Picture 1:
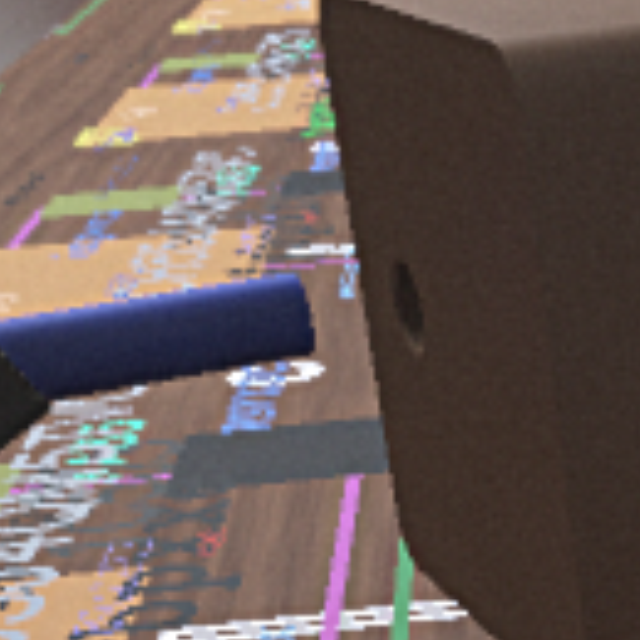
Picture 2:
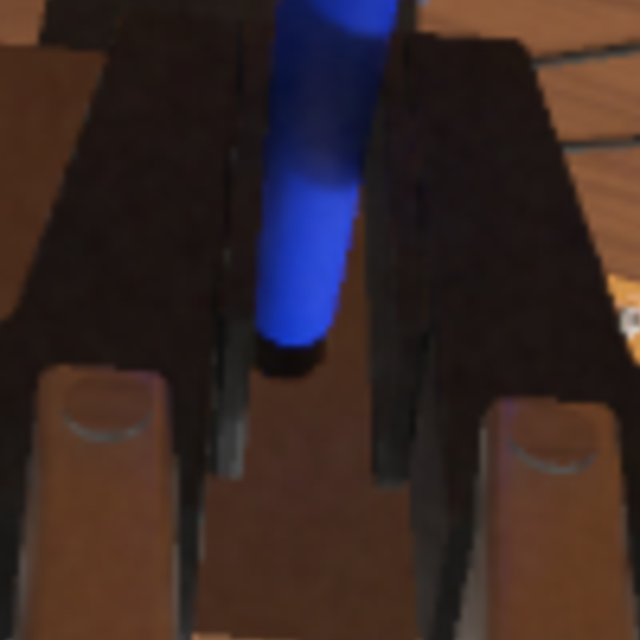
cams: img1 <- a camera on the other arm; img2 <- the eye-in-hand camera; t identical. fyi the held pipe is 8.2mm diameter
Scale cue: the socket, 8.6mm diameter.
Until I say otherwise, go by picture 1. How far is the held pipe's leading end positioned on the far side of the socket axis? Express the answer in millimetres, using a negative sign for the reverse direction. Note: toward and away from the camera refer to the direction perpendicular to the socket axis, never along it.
0
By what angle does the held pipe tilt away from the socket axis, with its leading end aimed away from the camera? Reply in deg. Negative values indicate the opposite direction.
0
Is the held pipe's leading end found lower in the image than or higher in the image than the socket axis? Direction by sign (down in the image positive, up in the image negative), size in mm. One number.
-1
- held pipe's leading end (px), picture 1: [301, 314]
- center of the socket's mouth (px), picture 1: [407, 306]
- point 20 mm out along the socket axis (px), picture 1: [207, 341]
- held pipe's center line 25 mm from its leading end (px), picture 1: [36, 359]
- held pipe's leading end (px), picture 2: [292, 305]
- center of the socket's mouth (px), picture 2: [284, 337]
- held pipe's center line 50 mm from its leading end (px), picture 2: [335, 13]
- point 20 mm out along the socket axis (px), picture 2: [297, 252]
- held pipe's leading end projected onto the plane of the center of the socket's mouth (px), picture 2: [286, 347]
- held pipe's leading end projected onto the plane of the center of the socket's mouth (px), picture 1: [405, 296]
